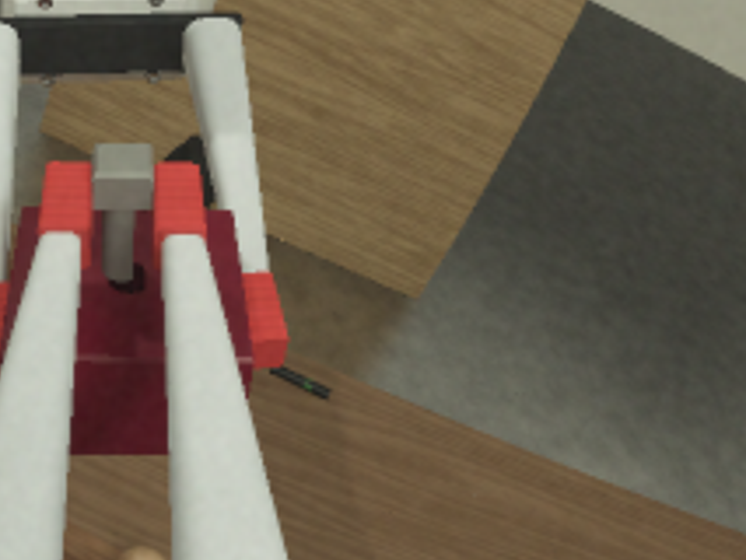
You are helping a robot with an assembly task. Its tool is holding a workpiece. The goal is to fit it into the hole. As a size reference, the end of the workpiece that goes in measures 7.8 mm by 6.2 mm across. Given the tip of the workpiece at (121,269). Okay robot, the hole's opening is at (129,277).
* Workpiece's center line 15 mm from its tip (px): (122,210)
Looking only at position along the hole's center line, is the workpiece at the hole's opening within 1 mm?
Yes
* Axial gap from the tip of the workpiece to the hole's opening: 0.0 cm
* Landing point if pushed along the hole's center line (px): (121,270)
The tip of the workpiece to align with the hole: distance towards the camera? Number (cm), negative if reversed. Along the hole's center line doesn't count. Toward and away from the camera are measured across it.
0.2
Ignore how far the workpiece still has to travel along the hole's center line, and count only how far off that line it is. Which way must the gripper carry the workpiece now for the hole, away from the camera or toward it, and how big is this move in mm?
Toward the camera, 2 mm.
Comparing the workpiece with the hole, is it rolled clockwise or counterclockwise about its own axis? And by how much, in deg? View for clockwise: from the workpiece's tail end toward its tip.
Unclear from this view: probably between 14° clockwise and 18° counterclockwise. I'd look again from closer, or from another side.
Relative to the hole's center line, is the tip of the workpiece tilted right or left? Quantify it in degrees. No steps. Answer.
0°
